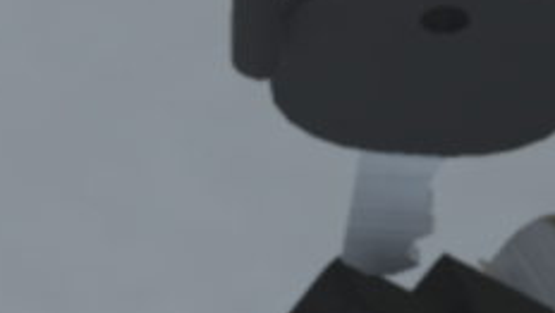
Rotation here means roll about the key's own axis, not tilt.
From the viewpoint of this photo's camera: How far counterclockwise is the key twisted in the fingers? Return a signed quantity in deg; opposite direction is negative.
-5
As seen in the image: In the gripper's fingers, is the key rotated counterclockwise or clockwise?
Clockwise
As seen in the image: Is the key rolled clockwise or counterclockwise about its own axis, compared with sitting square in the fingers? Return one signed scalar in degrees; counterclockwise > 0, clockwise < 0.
-5
